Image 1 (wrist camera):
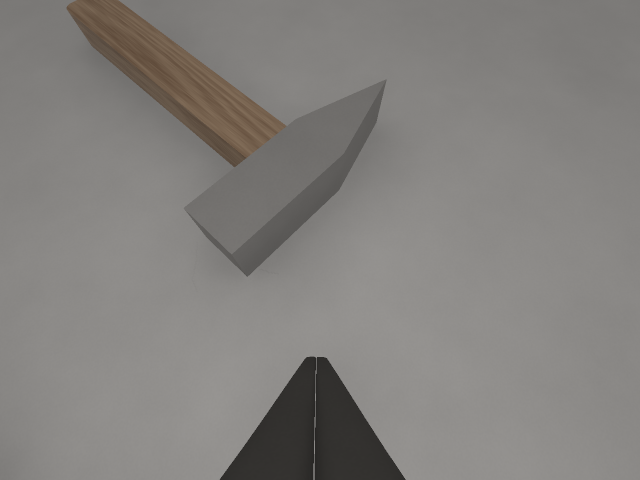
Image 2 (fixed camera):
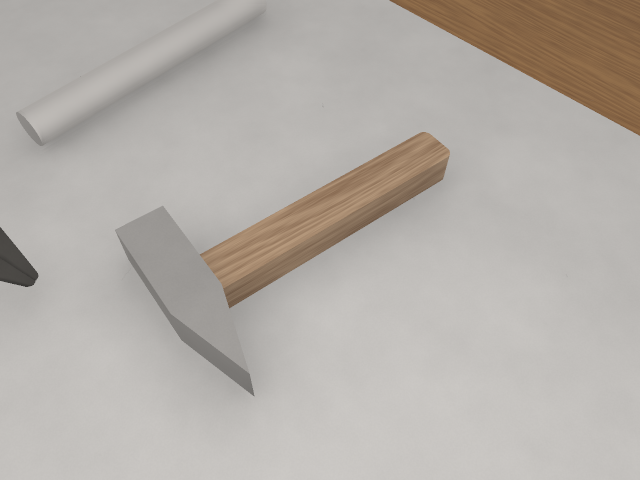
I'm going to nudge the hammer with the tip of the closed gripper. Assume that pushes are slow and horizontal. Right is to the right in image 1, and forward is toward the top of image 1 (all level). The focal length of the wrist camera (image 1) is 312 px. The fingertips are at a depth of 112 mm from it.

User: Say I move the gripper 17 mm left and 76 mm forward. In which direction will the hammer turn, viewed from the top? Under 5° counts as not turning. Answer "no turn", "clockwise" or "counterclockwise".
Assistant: clockwise

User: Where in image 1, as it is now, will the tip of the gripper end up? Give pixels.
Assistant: [279, 182]

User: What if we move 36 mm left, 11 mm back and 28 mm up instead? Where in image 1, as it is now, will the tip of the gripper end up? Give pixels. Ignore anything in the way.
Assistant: [178, 404]

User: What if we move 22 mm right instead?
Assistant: [378, 361]
